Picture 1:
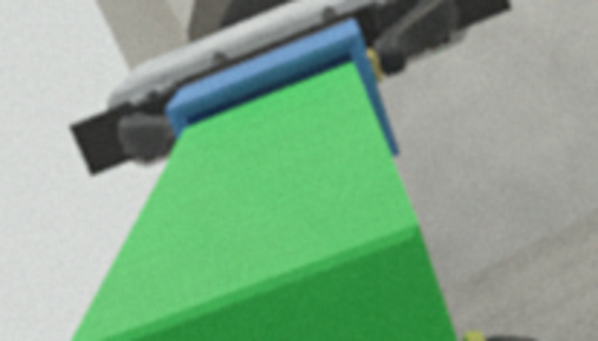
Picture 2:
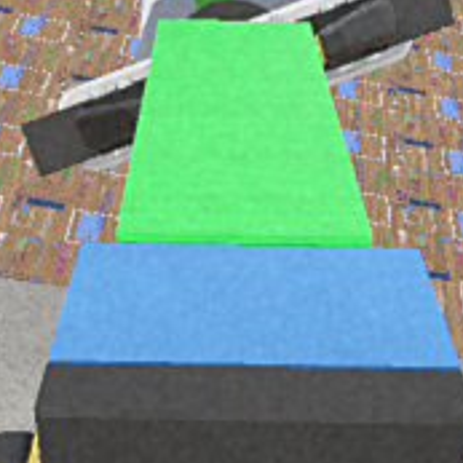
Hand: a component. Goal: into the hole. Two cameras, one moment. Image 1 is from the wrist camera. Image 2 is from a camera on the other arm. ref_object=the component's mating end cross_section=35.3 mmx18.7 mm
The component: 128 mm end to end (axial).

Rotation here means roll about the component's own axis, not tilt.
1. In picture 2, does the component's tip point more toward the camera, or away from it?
toward
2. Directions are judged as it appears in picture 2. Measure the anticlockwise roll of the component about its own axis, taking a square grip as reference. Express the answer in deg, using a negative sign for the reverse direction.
-20
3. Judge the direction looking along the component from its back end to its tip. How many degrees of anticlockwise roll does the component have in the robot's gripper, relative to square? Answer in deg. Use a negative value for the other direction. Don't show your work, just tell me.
20
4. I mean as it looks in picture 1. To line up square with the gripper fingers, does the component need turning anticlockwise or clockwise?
clockwise
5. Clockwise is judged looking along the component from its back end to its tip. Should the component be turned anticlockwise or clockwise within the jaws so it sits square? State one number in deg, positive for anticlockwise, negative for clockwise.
-20
